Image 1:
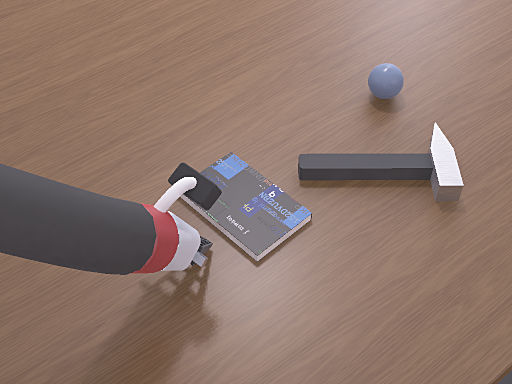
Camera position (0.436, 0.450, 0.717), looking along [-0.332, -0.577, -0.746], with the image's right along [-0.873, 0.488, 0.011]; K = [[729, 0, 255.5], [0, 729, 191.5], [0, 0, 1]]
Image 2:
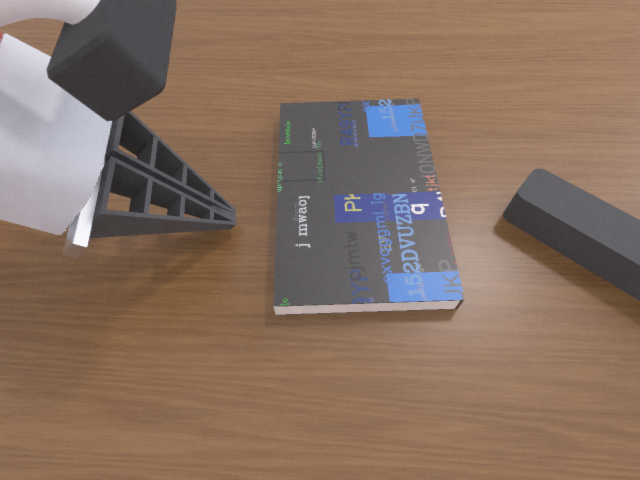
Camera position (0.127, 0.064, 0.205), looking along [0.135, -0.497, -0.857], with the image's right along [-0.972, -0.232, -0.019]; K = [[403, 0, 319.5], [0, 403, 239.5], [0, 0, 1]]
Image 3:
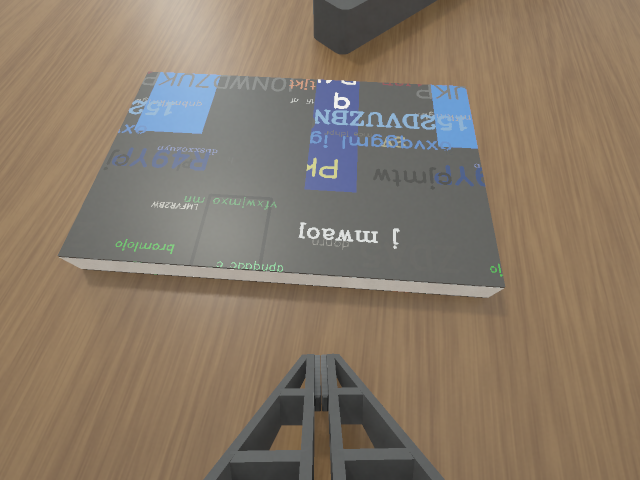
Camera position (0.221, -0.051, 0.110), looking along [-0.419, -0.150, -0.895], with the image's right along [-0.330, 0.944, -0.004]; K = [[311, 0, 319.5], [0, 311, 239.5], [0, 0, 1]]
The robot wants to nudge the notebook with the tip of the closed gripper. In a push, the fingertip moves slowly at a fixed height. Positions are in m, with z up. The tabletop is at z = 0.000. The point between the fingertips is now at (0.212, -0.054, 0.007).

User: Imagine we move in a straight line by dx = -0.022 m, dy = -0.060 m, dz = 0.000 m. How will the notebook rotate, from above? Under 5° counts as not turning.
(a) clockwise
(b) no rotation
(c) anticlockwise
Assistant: a

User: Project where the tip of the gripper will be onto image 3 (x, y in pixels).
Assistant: (186, 244)

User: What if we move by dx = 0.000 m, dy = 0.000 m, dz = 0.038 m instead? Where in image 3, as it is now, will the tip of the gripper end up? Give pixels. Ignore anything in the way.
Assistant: (320, 343)

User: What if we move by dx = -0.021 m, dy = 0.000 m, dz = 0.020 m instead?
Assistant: (344, 281)

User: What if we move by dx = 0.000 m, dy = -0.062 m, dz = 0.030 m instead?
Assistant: (93, 265)
